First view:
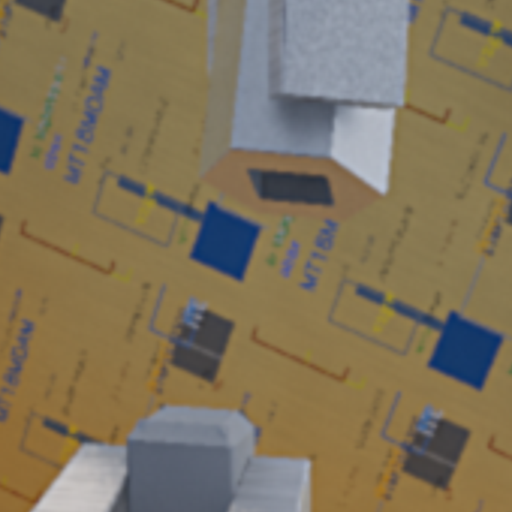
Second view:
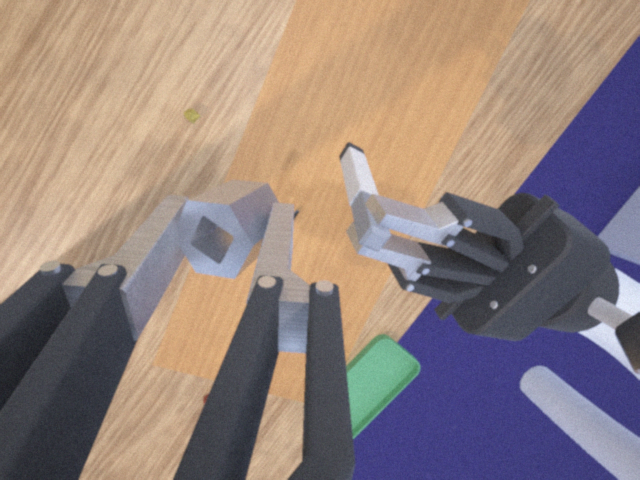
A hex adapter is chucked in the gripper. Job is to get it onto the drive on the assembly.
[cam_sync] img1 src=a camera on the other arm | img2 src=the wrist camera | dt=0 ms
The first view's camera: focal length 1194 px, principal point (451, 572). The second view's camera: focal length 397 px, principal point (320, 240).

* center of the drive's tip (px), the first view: (192, 415)
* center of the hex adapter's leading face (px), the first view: (292, 188)
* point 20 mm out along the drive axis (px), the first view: (192, 241)
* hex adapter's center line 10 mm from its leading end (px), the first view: (298, 129)
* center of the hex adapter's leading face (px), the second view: (252, 213)
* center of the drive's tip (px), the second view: (375, 241)
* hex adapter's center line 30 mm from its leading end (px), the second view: (213, 239)
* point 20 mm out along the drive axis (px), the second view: (382, 265)
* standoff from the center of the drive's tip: 25.0 mm
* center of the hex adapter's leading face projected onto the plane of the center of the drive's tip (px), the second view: (257, 185)
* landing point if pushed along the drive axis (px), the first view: (288, 340)
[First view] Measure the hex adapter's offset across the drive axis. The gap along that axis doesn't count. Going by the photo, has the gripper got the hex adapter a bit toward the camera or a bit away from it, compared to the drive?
A bit away from the camera, 64.6 mm.
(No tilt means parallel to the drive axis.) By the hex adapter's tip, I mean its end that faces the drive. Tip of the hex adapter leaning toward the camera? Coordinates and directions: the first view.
Yes
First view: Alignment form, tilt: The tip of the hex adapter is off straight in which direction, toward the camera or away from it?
The tip is off straight by 22.3° toward the camera.
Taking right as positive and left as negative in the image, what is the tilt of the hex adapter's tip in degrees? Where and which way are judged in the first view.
-5.1°
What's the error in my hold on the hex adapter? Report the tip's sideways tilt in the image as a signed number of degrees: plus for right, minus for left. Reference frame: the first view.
-5.1°
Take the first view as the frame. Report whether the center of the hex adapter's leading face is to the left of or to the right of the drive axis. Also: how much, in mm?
right, 13.1 mm
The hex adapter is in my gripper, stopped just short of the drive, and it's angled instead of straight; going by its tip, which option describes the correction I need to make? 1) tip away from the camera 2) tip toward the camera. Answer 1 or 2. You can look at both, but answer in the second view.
2
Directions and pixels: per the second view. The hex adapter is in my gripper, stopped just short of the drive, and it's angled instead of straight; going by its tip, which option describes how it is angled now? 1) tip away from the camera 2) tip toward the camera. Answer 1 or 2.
1
